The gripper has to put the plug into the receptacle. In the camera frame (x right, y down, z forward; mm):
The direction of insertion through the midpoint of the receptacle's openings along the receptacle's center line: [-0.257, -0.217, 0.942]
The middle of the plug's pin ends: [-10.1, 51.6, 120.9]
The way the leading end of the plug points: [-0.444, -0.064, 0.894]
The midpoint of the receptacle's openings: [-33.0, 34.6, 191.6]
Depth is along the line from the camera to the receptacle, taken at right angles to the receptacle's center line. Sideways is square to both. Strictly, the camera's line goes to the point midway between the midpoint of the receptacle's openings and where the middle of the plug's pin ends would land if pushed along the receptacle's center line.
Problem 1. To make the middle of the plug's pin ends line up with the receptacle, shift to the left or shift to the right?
left

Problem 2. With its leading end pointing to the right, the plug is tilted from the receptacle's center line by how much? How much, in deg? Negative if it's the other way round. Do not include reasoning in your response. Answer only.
-13

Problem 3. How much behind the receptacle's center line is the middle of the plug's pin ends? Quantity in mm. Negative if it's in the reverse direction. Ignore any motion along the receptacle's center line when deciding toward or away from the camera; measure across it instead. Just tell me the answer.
1.4

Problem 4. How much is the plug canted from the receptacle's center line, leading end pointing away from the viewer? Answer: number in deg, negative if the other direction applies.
6
